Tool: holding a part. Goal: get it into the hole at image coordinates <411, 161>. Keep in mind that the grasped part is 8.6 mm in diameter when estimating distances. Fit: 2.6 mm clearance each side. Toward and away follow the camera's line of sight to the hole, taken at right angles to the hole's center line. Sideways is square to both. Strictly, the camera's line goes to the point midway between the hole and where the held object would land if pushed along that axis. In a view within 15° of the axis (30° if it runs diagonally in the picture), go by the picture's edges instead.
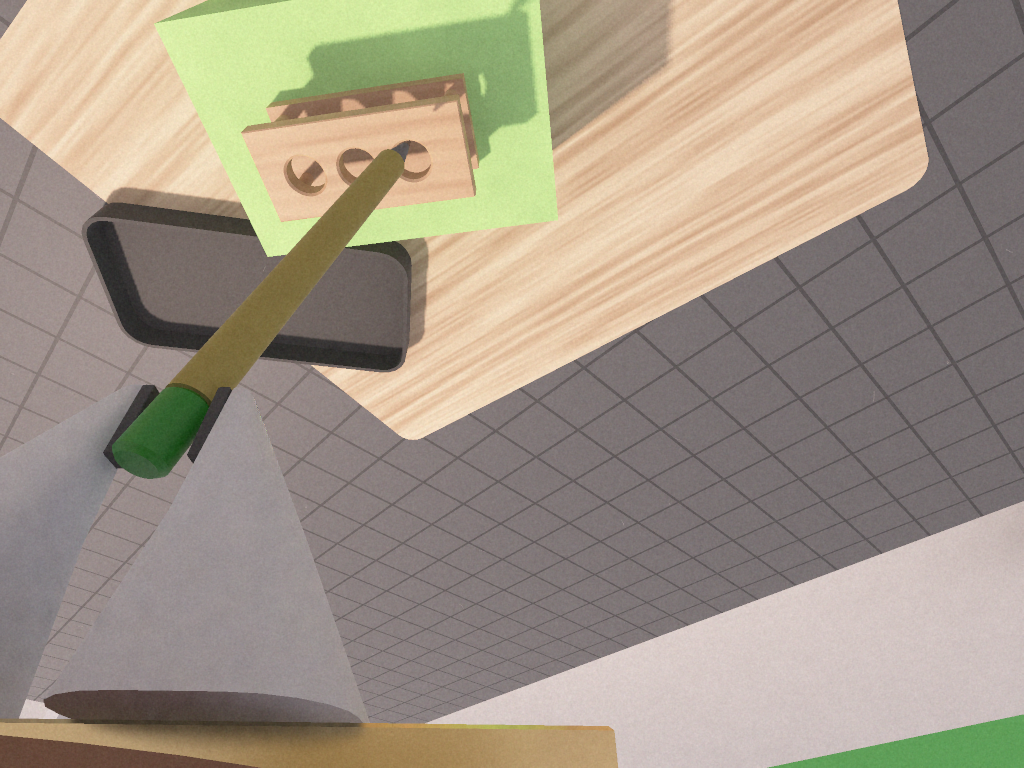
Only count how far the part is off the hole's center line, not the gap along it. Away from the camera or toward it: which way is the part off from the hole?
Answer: toward
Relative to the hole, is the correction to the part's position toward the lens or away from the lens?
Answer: Away from the lens
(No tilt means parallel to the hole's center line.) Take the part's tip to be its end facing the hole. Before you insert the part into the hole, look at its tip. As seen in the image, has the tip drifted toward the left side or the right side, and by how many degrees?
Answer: The right side, 9 degrees
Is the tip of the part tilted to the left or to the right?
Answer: The tip is tilted to the right.
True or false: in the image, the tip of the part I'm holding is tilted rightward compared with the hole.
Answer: True
